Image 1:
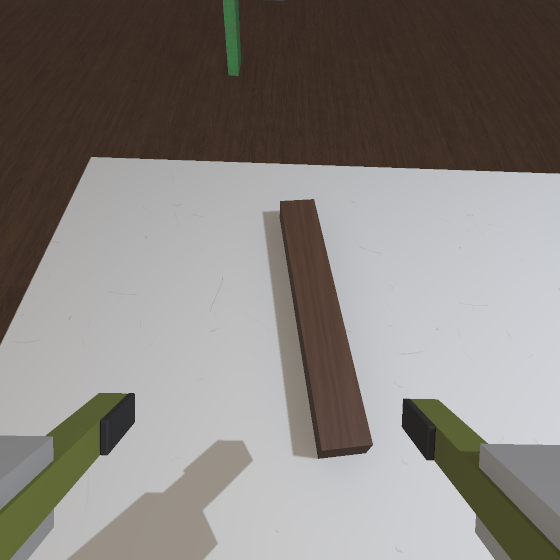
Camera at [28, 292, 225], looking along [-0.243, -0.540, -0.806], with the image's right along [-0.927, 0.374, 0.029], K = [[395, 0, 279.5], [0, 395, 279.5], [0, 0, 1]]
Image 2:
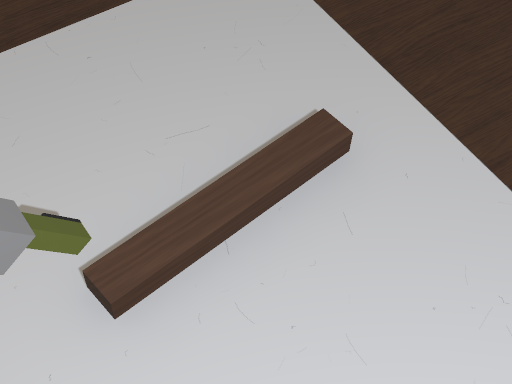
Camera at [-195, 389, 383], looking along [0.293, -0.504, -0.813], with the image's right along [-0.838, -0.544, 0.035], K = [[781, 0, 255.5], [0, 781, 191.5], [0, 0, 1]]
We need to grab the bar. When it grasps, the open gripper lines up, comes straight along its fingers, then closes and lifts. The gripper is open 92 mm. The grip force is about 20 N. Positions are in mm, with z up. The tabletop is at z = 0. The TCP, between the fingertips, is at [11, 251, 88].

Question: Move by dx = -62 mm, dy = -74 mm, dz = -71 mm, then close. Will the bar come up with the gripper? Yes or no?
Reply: Yes

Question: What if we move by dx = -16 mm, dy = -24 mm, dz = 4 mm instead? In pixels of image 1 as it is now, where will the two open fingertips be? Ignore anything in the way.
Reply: [165, 328] and [407, 333]

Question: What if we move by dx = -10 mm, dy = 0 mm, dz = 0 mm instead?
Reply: [163, 397] and [424, 402]

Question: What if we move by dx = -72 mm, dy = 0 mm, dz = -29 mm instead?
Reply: [316, 370] and [519, 374]

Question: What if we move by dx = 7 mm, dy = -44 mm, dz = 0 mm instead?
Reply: [98, 312] and [328, 317]

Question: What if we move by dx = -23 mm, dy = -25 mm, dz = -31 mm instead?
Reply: [194, 360] and [395, 365]

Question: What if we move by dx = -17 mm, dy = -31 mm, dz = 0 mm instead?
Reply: [166, 319] and [397, 324]

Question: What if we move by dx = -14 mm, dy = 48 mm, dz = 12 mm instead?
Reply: [210, 544] and [556, 548]

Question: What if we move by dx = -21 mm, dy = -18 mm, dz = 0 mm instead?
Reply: [184, 343] and [424, 348]
